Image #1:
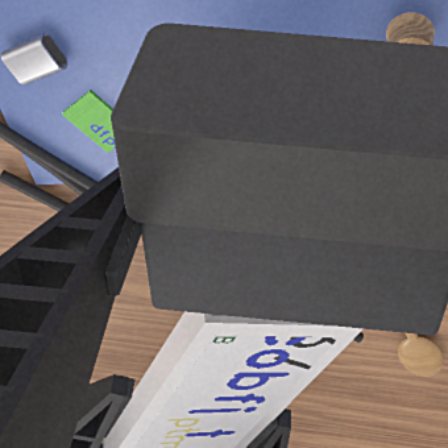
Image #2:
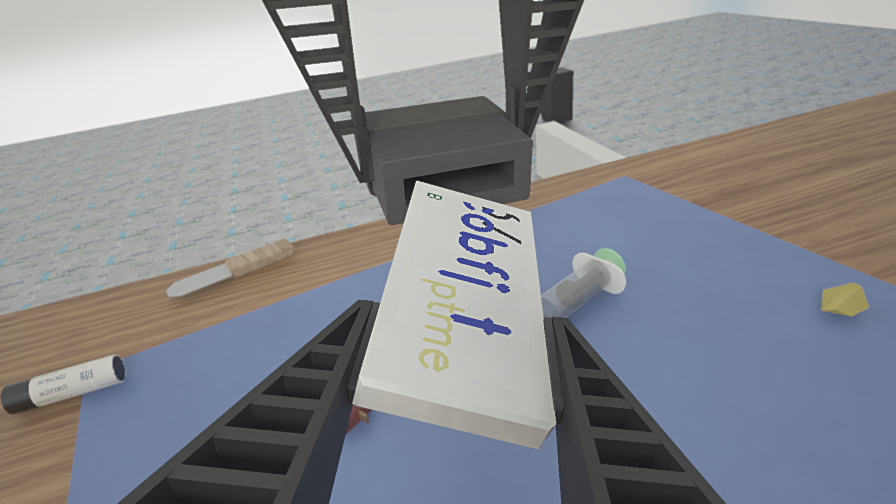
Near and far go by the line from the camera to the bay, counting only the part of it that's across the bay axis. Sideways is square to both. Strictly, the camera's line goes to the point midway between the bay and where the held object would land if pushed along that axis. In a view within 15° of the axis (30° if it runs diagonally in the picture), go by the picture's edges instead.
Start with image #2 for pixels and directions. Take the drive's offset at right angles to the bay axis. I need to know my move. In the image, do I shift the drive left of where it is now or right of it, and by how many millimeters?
Right of it, 2 mm

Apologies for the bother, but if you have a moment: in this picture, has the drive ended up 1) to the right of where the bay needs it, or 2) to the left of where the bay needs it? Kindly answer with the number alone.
2

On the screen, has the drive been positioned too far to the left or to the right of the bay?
It has been positioned too far to the left.

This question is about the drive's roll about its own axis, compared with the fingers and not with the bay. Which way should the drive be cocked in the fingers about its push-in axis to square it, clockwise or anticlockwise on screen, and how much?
anticlockwise, 12°

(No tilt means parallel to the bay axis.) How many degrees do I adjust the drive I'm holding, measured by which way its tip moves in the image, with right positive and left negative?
-18°

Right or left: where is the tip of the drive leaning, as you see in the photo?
right

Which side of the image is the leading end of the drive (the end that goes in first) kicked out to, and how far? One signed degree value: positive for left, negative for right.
-18°

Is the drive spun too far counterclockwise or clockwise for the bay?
Clockwise

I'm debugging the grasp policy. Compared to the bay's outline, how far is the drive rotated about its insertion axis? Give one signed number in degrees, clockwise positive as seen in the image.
17°
